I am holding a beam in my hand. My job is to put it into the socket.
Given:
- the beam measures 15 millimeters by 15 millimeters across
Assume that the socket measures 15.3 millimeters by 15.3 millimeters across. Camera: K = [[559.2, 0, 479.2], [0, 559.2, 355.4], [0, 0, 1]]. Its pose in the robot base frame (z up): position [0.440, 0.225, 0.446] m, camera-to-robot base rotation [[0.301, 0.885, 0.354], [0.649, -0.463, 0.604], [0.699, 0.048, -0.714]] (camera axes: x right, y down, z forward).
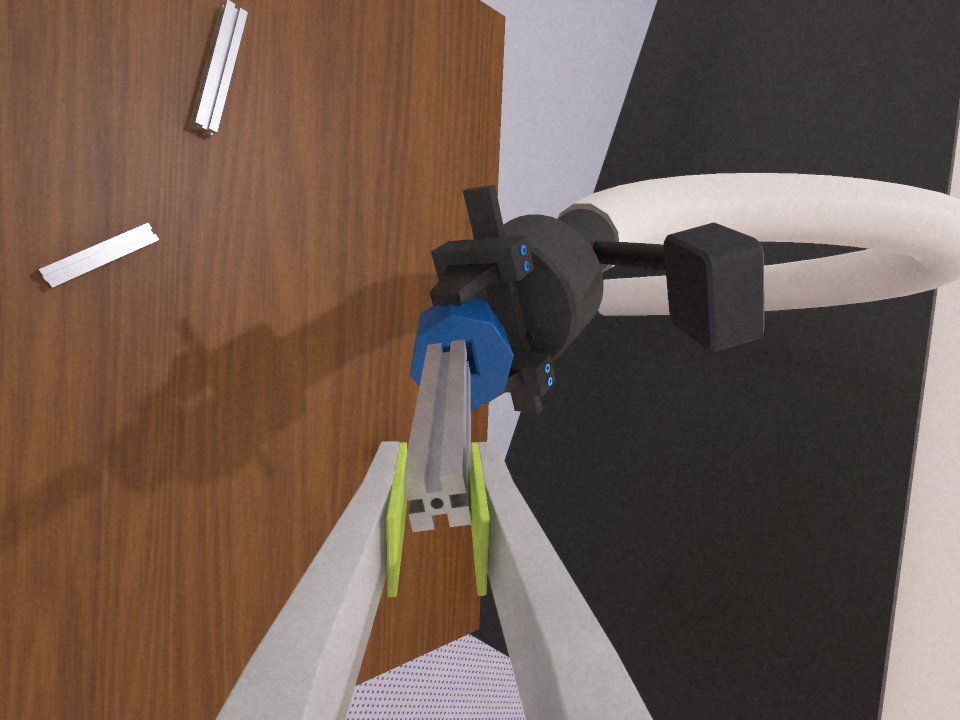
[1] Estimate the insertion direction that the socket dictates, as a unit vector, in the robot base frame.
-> [0.00, 0.69, -0.73]
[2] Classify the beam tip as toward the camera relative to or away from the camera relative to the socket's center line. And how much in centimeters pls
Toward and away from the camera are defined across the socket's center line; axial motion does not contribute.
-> Toward, 0.87 cm
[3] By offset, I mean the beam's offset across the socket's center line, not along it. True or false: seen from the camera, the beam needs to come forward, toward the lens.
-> False
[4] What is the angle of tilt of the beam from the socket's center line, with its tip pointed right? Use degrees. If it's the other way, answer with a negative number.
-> 2
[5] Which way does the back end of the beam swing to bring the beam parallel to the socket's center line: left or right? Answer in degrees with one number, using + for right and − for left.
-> 2
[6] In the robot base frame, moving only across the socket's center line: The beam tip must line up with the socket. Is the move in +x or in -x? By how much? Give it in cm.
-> +x, 0.93 cm
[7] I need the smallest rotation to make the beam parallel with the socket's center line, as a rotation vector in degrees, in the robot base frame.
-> [-2, 0, 0]
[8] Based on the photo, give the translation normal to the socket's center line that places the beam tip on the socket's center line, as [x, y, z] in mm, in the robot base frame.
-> [9.3, 0.5, 0.5]
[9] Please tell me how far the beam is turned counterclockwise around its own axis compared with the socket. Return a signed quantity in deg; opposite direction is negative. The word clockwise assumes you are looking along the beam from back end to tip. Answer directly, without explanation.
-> -2
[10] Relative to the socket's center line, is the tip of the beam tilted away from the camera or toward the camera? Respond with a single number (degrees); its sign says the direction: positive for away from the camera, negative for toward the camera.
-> -1
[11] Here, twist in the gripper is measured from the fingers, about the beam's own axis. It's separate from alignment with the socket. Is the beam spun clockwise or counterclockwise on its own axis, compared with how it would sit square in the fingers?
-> Counterclockwise
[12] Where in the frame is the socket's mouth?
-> (457, 362)
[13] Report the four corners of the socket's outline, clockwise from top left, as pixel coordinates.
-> (436, 349), (470, 343), (477, 374), (443, 381)
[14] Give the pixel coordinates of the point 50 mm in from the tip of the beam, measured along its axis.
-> (444, 416)
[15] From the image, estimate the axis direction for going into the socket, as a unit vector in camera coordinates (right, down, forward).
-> [-0.06, -0.35, 0.93]
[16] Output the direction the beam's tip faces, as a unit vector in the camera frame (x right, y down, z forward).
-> [-0.02, -0.36, 0.93]
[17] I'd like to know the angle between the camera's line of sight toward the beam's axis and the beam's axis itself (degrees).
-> 22 deg
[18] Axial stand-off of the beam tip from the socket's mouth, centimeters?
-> 1.83 cm
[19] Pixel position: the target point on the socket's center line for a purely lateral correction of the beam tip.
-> (458, 378)
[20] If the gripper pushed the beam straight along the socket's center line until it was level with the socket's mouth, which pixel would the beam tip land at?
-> (448, 344)
